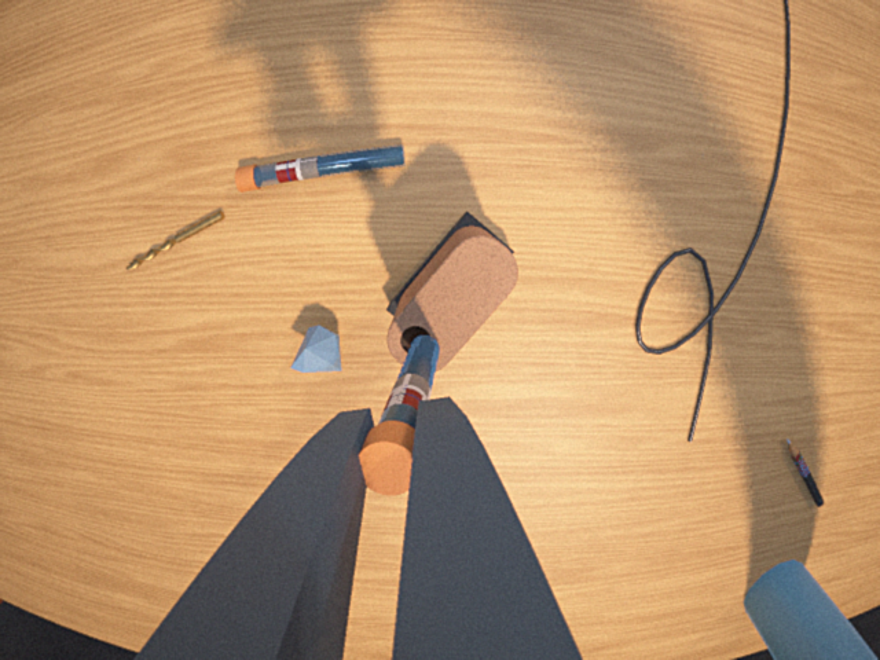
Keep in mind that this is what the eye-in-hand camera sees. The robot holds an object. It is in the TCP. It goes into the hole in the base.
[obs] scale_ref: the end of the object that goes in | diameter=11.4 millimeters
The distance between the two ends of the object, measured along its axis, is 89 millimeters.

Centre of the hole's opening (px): (415, 340)
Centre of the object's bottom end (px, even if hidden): (425, 348)
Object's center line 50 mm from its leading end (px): (409, 399)
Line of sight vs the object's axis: 18 deg
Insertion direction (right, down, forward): [0.00, -0.27, 0.96]
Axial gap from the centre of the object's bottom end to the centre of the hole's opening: 2 mm
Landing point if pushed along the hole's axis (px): (425, 347)

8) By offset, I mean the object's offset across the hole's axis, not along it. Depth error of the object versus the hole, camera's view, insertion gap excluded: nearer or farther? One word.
farther

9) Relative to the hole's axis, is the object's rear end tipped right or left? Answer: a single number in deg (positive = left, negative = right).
+3

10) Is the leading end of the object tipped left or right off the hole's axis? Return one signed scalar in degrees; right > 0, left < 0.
+3

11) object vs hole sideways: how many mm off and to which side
4 mm, right

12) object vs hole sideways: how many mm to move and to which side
4 mm, left
